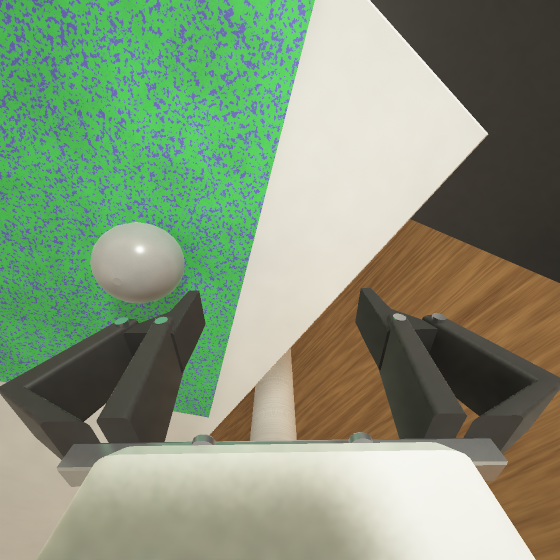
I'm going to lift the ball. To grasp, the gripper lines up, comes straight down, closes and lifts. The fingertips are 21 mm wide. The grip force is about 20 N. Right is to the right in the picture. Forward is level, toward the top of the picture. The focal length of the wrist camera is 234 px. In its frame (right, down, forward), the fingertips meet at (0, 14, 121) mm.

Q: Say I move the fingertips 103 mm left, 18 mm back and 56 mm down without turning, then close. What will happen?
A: It's held firmly, and lifts cleanly.

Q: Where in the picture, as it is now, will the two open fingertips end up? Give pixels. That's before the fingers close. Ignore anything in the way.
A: (92, 287) and (197, 286)

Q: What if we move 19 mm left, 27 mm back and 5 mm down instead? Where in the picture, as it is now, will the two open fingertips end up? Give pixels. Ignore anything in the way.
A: (179, 341) and (316, 339)

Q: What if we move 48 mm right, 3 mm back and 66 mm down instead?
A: (290, 263) and (393, 262)
